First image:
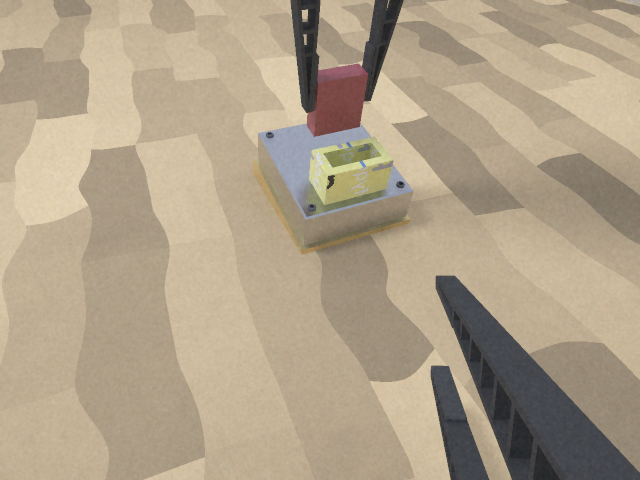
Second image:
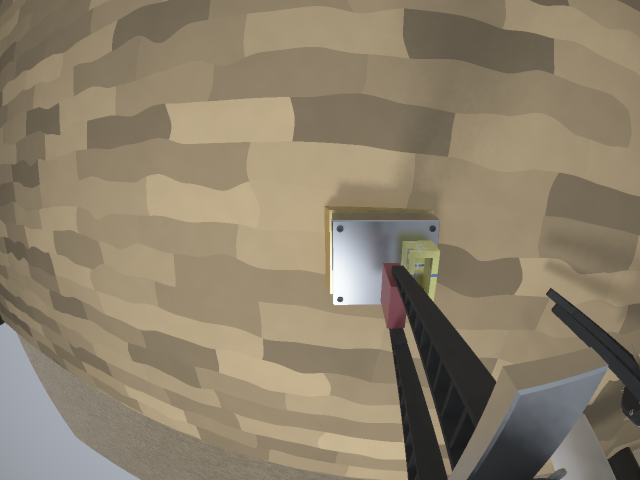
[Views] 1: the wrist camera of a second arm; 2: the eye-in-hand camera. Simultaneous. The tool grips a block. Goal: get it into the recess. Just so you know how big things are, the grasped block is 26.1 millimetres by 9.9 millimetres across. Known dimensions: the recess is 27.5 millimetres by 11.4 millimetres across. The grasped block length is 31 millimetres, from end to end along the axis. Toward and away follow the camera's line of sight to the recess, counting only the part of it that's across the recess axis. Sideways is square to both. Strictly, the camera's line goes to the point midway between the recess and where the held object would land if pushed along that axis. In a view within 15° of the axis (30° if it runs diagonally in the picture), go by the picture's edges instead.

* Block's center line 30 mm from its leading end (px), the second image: (397, 307)
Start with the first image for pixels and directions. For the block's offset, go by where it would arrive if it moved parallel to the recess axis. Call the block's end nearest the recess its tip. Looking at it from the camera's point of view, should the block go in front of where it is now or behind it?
front
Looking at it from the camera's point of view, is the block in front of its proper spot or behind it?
behind
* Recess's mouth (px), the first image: (352, 154)
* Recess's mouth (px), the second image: (422, 278)
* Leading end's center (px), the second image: (389, 282)
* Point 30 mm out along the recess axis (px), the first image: (361, 102)
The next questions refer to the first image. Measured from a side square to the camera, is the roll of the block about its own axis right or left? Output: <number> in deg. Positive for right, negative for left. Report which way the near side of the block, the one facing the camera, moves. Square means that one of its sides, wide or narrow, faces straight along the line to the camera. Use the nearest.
28
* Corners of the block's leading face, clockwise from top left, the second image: (382, 262), (399, 262), (395, 300), (380, 300)
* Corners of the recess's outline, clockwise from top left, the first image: (323, 153), (371, 142), (381, 156), (332, 167)
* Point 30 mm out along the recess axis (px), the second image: (435, 301)
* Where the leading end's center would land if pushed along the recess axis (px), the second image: (389, 280)
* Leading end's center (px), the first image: (333, 126)
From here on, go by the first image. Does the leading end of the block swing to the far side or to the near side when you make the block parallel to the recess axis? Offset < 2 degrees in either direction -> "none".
none
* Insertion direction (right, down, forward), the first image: [-0.08, 0.65, 0.76]
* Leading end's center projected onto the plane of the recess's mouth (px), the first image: (332, 130)
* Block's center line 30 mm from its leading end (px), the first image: (338, 74)
